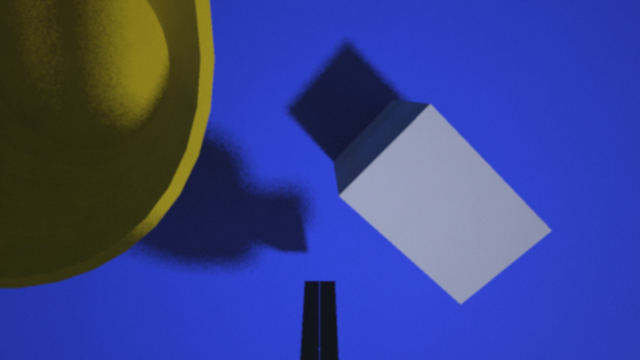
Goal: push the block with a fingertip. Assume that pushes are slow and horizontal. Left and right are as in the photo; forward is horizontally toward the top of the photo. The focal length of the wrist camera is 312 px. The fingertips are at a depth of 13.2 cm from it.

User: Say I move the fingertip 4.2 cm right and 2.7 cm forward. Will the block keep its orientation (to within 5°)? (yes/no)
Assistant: no

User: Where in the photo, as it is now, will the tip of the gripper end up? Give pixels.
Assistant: [425, 235]

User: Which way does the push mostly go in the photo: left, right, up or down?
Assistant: right
